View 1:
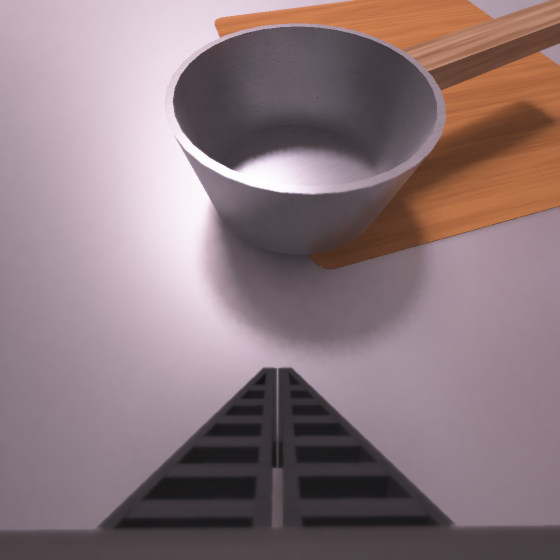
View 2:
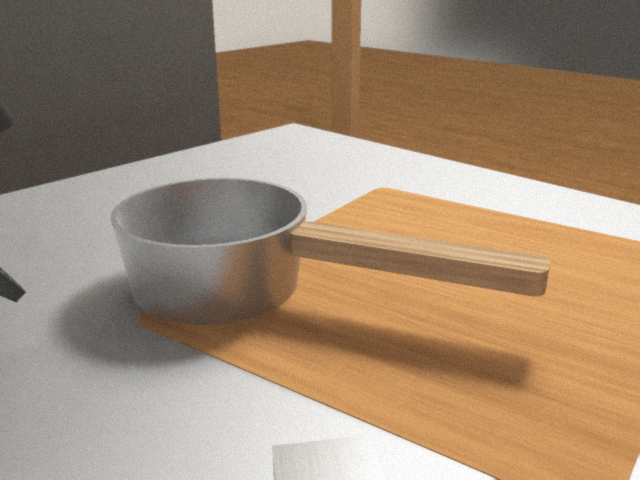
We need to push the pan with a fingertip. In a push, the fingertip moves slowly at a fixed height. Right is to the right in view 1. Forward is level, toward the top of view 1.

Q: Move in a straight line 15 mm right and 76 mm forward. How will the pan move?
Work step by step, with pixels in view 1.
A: The push goes from (277, 377) to (309, 203).
In view 1, it goes mostly up.
The center of mass is at (317, 145). Projected to the push's height, it's at (318, 137).
The push's line passes through the center of mass.
Pushing up, through the center of mass, slides it with almost no turn.
Answer: It slides along with almost no turn.

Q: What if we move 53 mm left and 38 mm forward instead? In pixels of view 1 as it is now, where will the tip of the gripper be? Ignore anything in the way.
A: (147, 276)

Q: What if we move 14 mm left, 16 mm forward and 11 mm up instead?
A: (235, 321)

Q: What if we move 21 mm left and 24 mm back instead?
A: (206, 461)

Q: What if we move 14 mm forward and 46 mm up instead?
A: (277, 286)

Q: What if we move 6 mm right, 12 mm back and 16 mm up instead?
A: (301, 420)

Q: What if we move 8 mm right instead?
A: (300, 377)
